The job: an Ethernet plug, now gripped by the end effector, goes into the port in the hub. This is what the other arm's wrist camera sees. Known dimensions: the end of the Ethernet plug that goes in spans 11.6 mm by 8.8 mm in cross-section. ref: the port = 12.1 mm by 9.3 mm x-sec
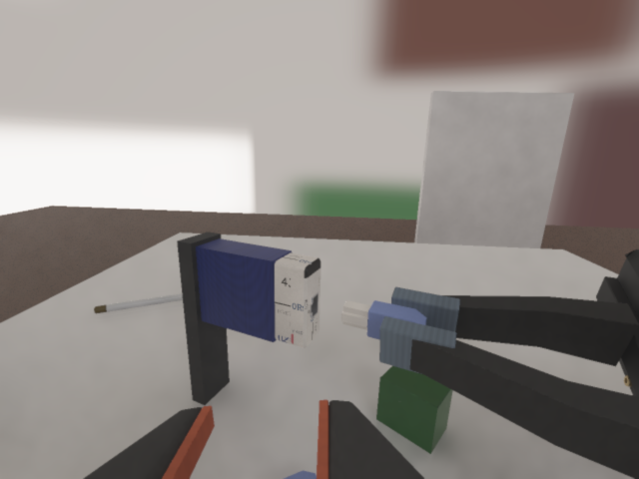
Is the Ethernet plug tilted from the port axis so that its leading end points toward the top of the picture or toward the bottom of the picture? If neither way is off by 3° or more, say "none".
none
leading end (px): [344, 312]
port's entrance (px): [315, 305]
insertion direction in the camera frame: [-0.91, -0.13, 0.39]
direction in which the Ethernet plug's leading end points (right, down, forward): [-0.91, -0.13, 0.39]
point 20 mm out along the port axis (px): [347, 313]
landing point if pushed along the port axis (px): [315, 305]
